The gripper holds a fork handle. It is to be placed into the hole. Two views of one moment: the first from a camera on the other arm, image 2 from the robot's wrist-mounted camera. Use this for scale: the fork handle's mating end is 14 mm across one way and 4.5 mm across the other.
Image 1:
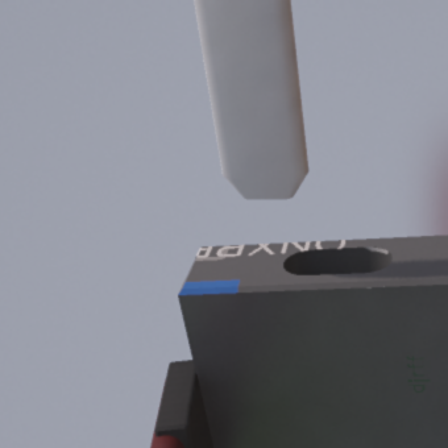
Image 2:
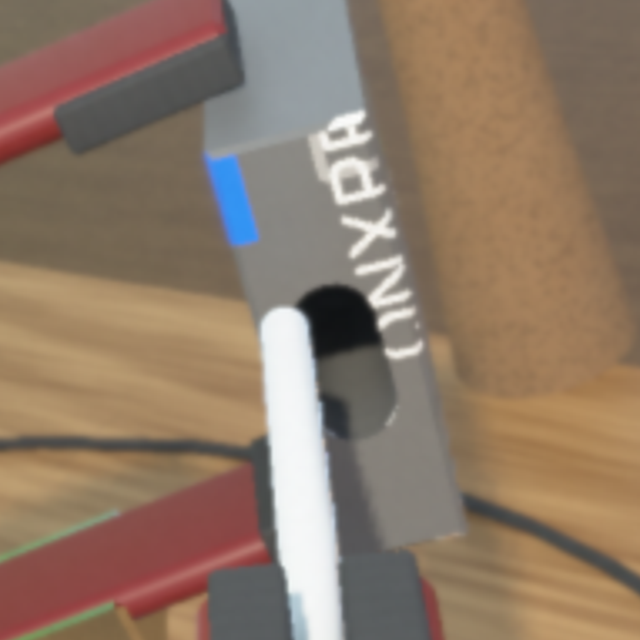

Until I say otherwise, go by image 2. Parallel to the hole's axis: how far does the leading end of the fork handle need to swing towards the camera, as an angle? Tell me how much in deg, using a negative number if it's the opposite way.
-0.6
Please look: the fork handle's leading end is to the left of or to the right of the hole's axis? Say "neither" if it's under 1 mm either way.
left
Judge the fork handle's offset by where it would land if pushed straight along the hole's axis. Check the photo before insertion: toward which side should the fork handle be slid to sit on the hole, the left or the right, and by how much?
The right, 5.5 mm
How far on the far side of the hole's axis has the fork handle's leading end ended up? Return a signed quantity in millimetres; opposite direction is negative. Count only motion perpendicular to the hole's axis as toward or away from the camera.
-8.6
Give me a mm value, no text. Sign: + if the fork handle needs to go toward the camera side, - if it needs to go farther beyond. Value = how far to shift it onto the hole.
-8.6
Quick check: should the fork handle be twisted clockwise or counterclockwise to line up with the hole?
counterclockwise
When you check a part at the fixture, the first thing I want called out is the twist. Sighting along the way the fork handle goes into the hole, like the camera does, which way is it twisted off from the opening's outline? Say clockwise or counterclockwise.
clockwise
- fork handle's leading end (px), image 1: (268, 196)
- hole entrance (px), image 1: (337, 260)
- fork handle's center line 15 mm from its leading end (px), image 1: (256, 103)
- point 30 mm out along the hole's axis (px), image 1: (318, 87)
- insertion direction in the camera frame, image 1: [0.10, 0.84, 0.54]
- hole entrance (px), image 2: (344, 363)
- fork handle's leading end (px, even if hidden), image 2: (289, 354)
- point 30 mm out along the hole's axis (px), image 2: (360, 500)
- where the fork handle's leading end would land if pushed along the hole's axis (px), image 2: (285, 295)
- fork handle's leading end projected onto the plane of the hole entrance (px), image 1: (280, 275)
